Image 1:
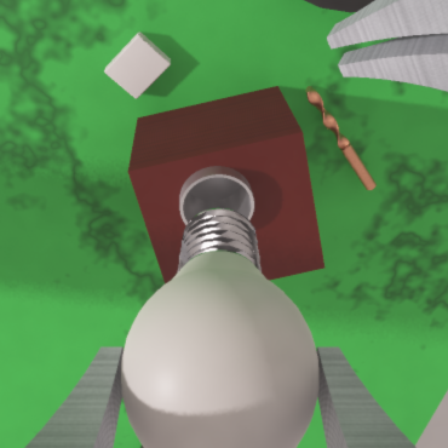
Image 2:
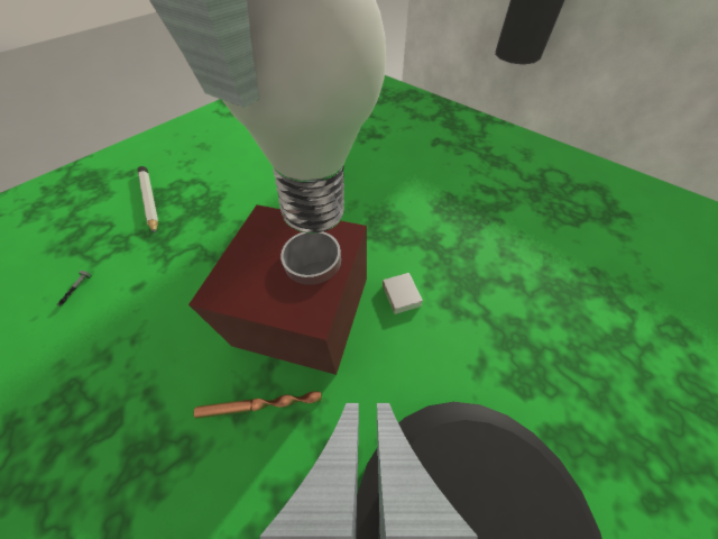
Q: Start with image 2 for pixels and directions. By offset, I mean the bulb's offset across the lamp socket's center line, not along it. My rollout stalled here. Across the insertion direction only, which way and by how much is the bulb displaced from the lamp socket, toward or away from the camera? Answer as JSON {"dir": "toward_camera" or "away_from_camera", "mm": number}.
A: {"dir": "toward_camera", "mm": 2.9}
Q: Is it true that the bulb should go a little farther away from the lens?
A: Yes
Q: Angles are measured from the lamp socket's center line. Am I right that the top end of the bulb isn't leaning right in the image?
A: No
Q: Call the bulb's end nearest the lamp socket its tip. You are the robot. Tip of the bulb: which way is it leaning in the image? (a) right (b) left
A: b
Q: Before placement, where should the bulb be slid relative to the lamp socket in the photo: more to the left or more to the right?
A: It should be slid more to the left.
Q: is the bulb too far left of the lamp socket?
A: no
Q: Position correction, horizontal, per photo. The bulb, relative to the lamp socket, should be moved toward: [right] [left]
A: Left
